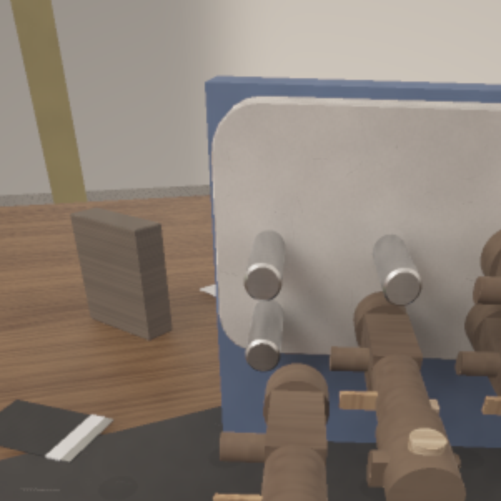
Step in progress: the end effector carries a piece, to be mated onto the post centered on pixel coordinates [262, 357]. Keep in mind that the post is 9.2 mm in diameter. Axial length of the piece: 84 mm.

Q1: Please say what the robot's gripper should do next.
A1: Tilt the piece's back end 5° further from the camera, pivoting on its leading end. Shift the piece 9 mm to the left and 4 mm nearer to the camera. Then slide it straight on.
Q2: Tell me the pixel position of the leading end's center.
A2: [296, 393]
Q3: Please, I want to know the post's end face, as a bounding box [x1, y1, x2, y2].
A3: [247, 343, 277, 370]
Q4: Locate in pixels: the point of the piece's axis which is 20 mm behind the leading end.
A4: [295, 430]
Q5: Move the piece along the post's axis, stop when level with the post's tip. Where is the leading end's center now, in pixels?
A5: [297, 375]
